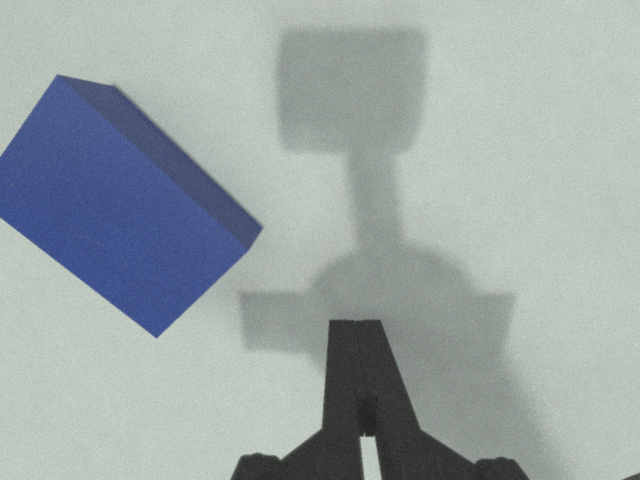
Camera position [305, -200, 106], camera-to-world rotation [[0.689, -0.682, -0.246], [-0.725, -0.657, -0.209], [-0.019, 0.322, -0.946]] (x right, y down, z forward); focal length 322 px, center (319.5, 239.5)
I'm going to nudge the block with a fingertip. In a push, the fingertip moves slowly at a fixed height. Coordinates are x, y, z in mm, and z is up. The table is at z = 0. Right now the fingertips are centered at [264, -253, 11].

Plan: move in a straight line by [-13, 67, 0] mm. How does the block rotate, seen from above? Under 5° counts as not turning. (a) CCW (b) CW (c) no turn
c

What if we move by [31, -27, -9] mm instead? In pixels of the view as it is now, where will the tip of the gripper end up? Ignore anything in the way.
[464, 314]

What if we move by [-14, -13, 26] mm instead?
[357, 446]

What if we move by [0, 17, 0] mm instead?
[319, 306]
